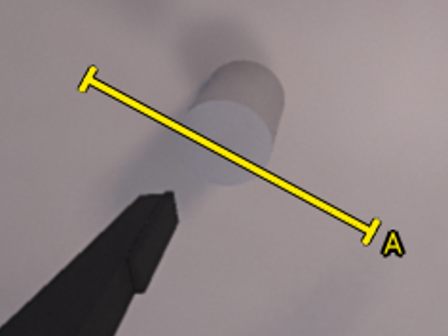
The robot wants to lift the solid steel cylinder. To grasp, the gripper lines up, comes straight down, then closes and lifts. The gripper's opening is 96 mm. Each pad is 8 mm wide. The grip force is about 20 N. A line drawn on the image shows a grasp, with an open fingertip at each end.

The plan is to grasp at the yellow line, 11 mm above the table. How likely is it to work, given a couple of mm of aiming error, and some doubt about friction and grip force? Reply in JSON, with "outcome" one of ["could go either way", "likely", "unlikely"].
{"outcome": "unlikely"}
